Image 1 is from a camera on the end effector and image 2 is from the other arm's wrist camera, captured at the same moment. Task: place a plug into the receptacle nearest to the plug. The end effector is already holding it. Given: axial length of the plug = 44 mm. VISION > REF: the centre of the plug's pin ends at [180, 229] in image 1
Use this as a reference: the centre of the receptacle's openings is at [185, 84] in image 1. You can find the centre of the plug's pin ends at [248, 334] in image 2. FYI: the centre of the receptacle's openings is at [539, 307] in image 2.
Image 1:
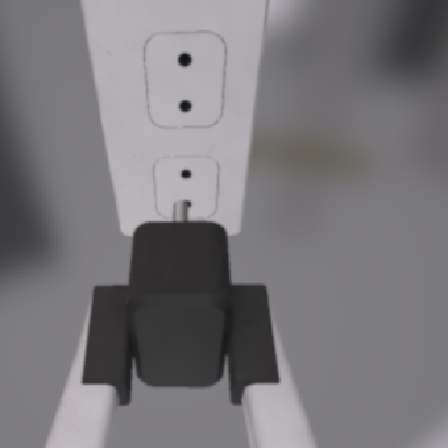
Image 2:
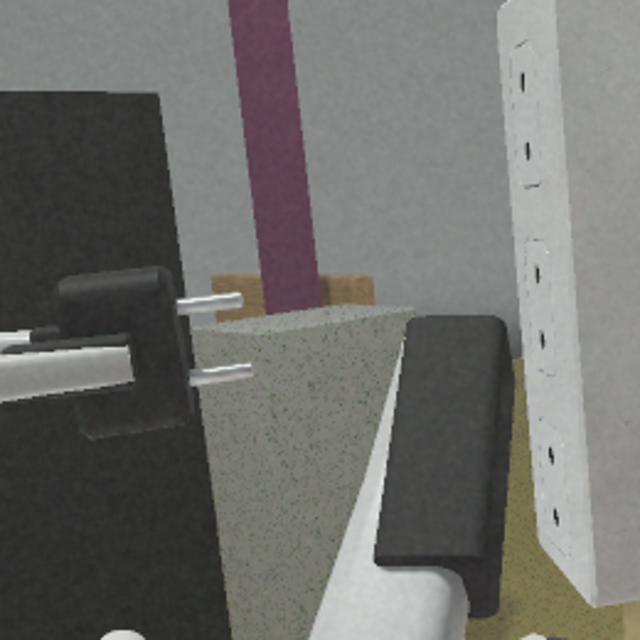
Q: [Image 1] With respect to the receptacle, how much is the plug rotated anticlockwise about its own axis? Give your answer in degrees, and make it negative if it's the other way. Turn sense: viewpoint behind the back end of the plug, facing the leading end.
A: -1

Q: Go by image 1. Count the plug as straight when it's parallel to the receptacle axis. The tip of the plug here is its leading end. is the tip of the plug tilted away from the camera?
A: yes

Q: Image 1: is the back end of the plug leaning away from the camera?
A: no

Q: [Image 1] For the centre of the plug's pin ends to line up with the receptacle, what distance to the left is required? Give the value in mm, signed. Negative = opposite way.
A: -1.1

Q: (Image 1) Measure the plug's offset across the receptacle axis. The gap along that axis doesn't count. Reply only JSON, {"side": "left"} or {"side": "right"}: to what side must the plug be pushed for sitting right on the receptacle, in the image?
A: {"side": "right"}

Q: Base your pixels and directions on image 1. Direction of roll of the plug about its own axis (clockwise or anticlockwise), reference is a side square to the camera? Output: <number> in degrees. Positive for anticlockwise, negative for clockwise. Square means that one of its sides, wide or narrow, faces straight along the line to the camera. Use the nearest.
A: 1
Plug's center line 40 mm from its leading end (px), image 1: [179, 339]
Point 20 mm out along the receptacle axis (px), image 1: [185, 112]
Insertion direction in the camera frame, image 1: [0.02, -0.83, 0.56]
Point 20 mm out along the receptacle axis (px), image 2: [471, 313]
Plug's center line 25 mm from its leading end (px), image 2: [149, 347]
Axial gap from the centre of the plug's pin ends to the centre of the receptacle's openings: 80.6 mm
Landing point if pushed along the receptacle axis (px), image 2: [540, 306]
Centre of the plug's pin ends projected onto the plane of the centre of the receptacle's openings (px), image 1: [182, 85]

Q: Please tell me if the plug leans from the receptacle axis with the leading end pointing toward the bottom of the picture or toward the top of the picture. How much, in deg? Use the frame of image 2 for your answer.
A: Up, 2 deg

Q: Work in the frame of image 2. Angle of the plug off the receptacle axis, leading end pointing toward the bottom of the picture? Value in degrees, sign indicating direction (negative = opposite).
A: -2
